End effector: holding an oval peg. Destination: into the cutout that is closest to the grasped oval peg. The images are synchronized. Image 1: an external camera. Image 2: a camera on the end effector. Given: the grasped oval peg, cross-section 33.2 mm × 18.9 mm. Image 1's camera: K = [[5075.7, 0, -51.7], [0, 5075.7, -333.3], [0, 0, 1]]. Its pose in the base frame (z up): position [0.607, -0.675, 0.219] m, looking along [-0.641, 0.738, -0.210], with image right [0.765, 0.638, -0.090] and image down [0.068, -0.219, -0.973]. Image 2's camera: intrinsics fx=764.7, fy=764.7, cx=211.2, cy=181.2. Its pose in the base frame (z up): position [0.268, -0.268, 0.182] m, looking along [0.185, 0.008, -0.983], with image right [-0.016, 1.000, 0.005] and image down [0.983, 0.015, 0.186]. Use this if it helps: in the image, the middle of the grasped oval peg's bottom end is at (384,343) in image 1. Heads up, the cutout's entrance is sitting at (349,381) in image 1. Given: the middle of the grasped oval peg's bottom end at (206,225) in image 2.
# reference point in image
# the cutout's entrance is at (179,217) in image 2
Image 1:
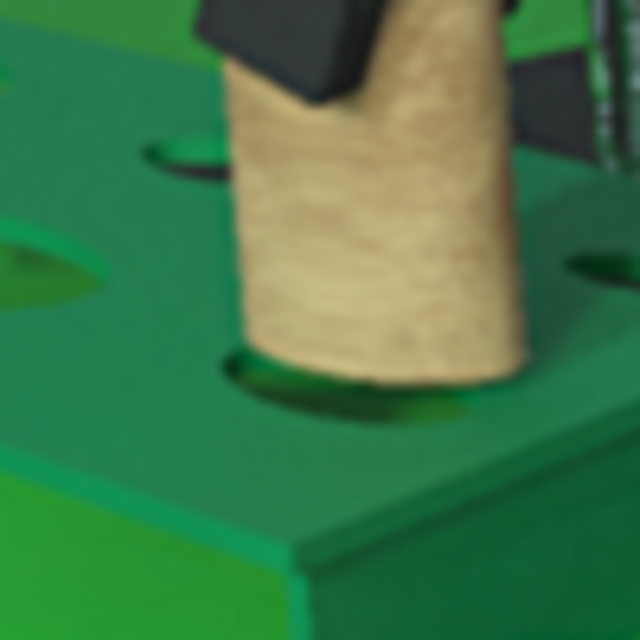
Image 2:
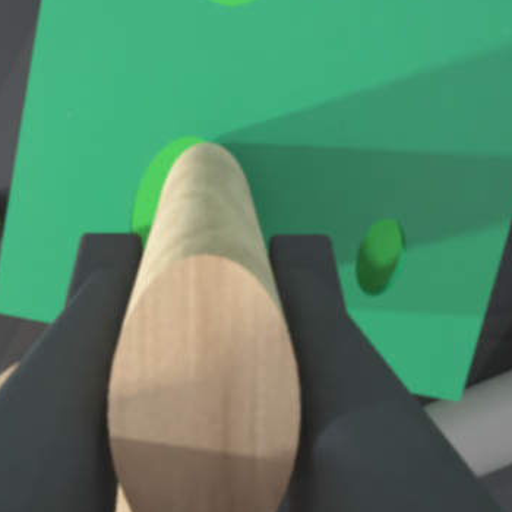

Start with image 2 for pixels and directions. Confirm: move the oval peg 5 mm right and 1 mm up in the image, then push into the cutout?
Not yet. That move goes the wrong way. Twist the oval peg 11 degrees clockwise, as seen from its tail end. Move the oval peg 5 mm left and 1 mm up in the image. Then guide it straight in.
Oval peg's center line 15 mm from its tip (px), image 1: (373,208)
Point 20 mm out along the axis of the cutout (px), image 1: (335,199)
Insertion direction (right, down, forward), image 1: [0.09, 0.97, 0.21]
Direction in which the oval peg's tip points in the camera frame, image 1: [0.09, 0.97, 0.21]
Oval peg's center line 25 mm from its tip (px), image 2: (205,260)
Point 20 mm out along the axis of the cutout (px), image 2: (175,243)
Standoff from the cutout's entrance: 2 mm
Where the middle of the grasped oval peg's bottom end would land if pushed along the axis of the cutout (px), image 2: (206,222)
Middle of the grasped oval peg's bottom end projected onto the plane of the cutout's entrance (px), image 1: (386,366)

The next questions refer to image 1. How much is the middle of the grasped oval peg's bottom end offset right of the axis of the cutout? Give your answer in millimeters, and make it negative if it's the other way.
4

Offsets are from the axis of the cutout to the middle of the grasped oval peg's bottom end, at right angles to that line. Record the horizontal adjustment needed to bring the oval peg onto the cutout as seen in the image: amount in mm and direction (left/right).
4 mm left
